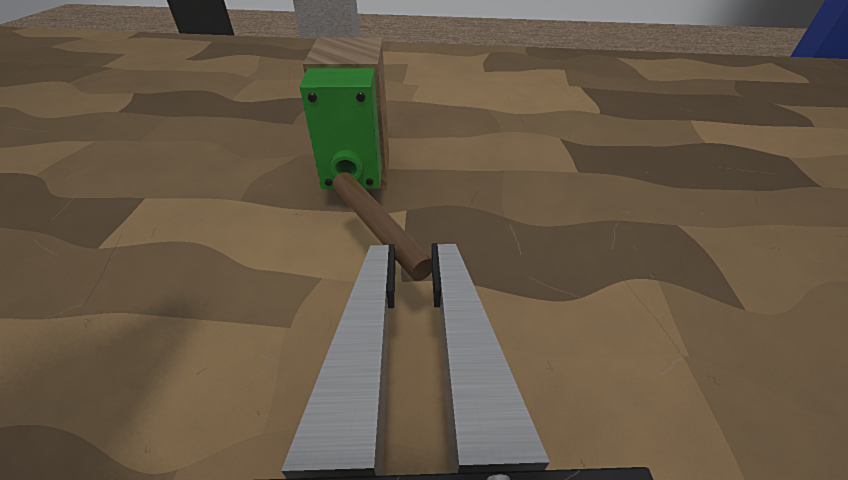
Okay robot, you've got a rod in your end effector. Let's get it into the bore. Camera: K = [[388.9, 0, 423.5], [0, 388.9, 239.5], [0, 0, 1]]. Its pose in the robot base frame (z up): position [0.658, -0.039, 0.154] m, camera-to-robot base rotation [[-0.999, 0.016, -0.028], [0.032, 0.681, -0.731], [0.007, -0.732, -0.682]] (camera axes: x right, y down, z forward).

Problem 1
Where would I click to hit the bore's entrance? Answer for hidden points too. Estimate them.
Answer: [346, 169]
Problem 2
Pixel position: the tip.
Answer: [343, 181]
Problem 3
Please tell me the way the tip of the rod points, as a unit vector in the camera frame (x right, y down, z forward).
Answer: [-0.55, -0.56, 0.62]
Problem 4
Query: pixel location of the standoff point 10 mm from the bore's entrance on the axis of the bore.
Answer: [343, 180]
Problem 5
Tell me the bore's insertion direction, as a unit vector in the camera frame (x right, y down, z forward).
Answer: [-0.03, -0.68, 0.73]
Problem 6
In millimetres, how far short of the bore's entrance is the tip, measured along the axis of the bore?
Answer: 16.2 mm
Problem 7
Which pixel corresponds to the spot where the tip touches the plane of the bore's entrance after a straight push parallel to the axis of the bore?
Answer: [346, 164]
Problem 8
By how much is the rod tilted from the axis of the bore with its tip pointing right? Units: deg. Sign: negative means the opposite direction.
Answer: -29.7
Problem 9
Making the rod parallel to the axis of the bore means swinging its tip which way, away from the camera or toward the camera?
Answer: toward
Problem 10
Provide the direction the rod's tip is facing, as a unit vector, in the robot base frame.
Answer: [0.52, -0.85, -0.02]
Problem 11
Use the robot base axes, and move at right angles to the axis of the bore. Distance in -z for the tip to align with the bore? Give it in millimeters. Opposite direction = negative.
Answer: 3.1
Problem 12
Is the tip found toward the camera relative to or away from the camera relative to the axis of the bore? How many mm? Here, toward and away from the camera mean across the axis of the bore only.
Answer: toward, 3.1 mm
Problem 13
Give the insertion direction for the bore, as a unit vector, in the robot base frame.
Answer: [0.00, -1.00, 0.00]
